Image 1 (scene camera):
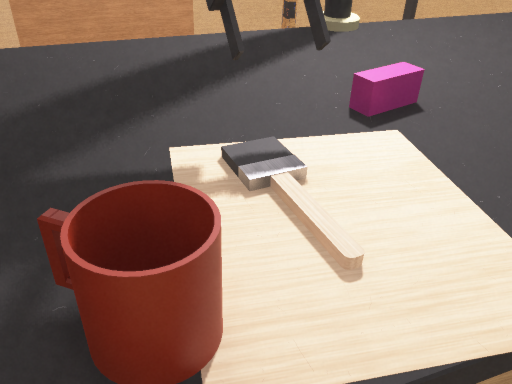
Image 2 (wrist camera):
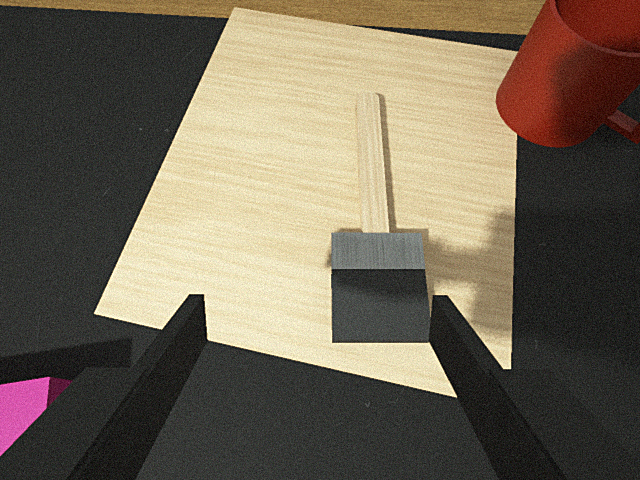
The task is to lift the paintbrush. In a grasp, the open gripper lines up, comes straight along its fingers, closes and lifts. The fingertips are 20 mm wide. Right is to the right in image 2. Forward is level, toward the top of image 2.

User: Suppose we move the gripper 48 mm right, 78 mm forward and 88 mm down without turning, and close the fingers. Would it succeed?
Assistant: Yes.
